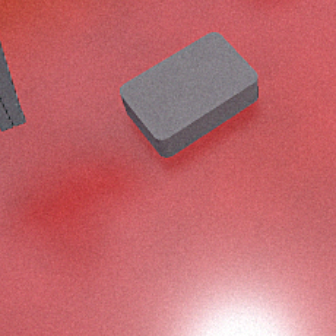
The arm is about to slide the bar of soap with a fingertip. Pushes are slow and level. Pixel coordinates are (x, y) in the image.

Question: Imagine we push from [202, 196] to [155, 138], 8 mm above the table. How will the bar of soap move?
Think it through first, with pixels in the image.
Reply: In the image, it goes mostly up.
The center of mass is at [191, 93].
The push's line passes left of the center of mass.
Pushing up, left of the center of mass, turns it clockwise.
Answer: It slides, and turns clockwise by about 30° (seen from above).
